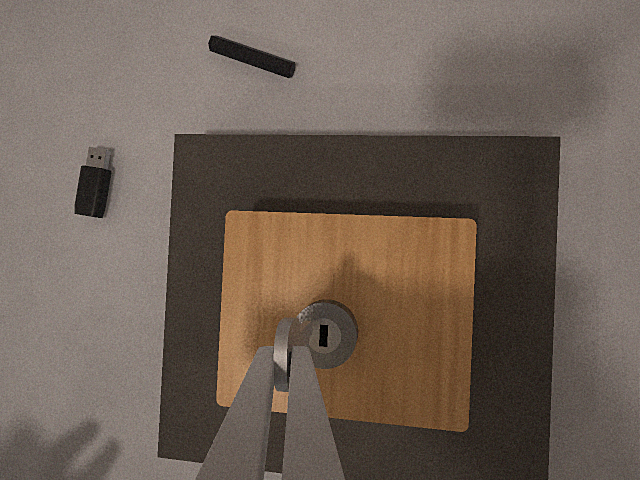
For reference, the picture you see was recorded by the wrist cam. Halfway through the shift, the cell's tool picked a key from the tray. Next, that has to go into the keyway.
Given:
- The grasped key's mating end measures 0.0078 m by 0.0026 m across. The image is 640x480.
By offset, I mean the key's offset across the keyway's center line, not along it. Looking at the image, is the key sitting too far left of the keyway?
Yes
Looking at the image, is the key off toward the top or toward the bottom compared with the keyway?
It's off toward the top of the image.
